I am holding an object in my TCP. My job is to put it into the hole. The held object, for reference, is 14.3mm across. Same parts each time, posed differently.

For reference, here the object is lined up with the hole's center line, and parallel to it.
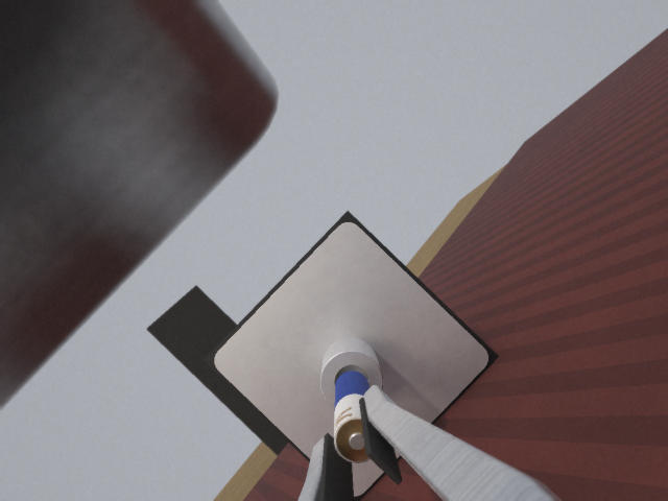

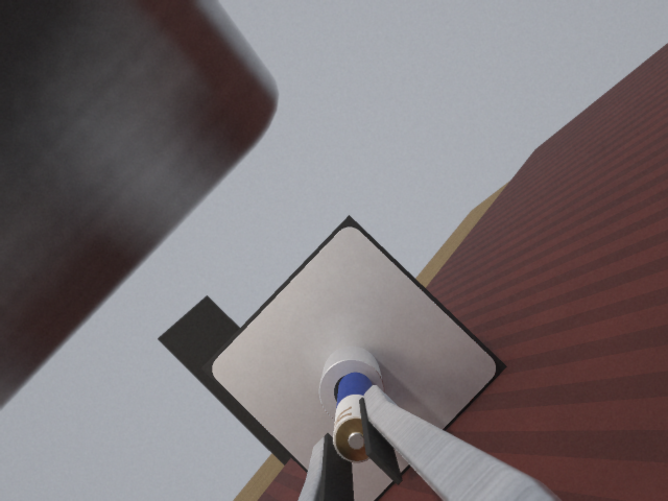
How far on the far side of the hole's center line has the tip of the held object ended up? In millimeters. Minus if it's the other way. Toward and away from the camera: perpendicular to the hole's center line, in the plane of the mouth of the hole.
-1.2
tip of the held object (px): [355, 389]
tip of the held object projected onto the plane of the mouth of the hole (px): [355, 389]

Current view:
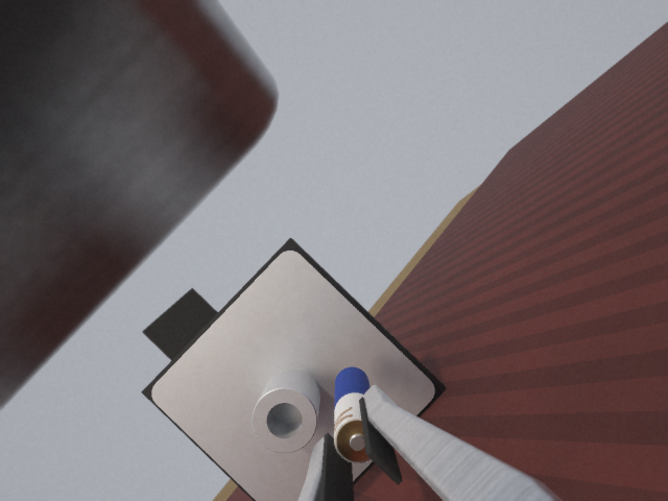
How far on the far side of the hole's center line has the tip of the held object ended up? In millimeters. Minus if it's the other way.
-19.4
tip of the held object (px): [351, 383]
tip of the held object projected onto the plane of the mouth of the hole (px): [351, 383]

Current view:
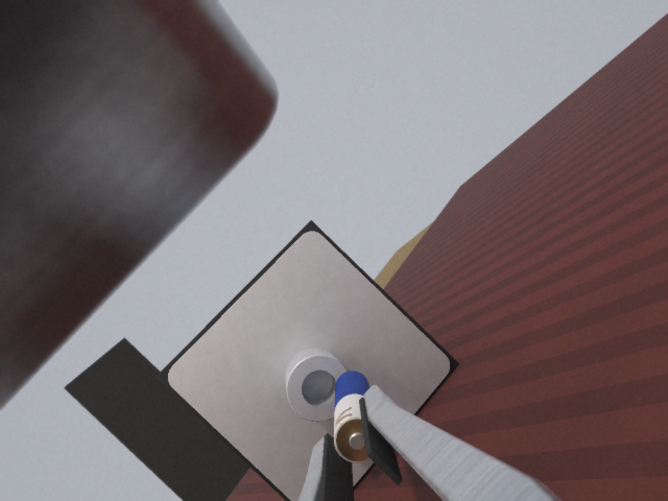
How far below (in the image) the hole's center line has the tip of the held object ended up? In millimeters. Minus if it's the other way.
-0.5
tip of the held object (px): [352, 387]
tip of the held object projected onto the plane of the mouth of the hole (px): [351, 386]

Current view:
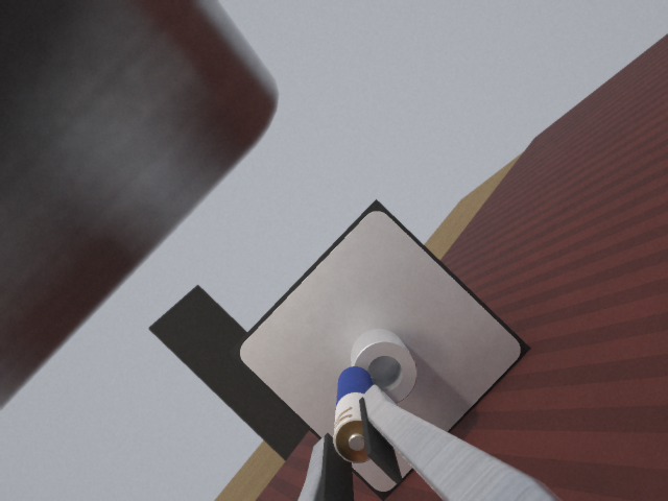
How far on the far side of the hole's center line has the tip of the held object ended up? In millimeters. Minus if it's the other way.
0.1
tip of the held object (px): [355, 382]
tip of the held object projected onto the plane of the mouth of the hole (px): [354, 381]

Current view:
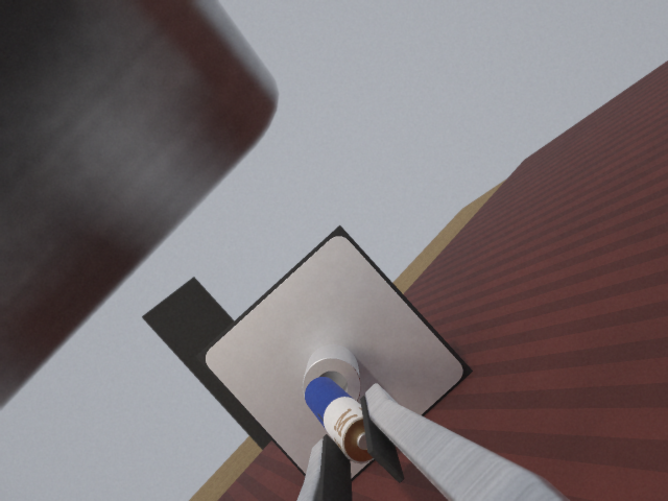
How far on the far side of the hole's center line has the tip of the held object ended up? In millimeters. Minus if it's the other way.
-4.1
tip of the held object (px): [321, 393]
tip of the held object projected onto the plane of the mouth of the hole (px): [323, 377]

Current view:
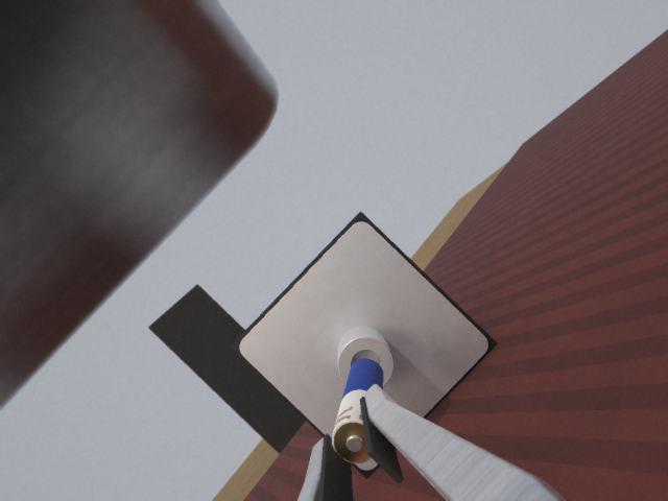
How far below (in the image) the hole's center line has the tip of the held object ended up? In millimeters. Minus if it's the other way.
-4.1
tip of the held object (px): [366, 374]
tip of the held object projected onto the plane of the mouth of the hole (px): [362, 356]

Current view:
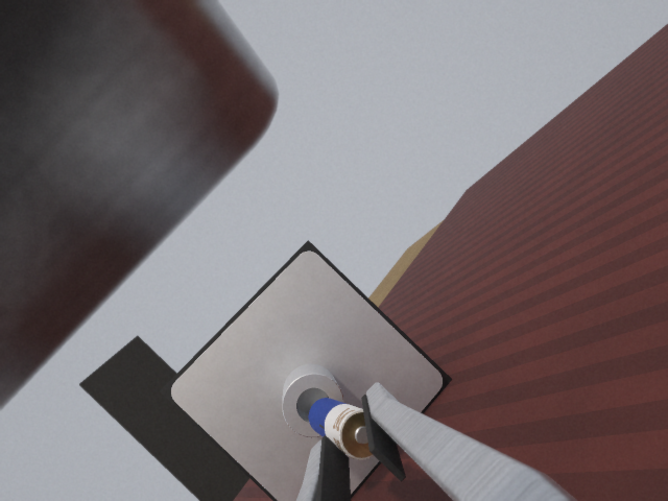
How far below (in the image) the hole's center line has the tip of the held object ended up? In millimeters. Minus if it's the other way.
1.3
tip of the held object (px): [325, 416]
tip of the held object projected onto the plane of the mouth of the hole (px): [323, 408]
